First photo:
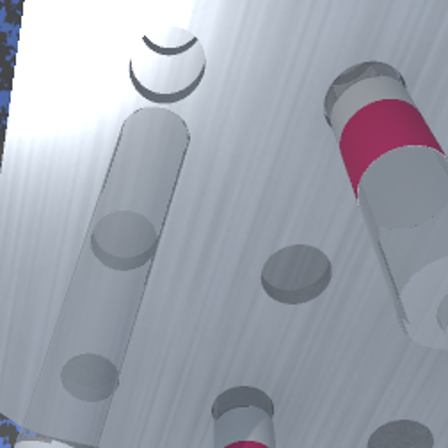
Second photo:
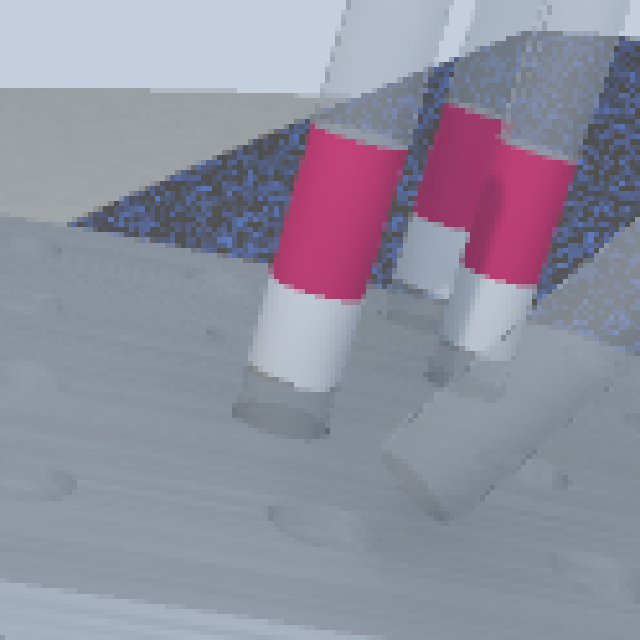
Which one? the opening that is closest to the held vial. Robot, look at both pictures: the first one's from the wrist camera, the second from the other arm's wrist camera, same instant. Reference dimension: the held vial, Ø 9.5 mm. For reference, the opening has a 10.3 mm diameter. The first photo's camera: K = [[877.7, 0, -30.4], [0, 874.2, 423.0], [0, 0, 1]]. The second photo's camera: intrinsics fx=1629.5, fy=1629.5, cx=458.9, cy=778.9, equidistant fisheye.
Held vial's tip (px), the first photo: x=157, y=129
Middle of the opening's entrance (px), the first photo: x=166, y=65
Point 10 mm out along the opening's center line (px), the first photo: x=164, y=87
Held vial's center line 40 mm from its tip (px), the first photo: x=78, y=379
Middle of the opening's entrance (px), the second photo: x=323, y=525
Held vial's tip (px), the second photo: x=414, y=486
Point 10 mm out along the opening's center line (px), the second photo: x=353, y=420
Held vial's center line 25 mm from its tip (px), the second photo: x=630, y=298
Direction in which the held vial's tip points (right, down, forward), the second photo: [-0.74, 0.61, 0.30]
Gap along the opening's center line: 4.9 mm
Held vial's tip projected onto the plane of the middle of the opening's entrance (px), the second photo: x=399, y=536
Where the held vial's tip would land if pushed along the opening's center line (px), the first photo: x=158, y=117
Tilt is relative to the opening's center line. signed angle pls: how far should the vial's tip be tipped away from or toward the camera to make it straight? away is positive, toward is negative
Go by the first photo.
+30°
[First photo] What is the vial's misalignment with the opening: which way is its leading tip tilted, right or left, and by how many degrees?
Right, 9 degrees
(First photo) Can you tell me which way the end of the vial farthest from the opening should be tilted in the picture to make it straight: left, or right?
Right
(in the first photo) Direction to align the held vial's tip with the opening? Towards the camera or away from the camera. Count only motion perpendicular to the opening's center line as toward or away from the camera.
Towards
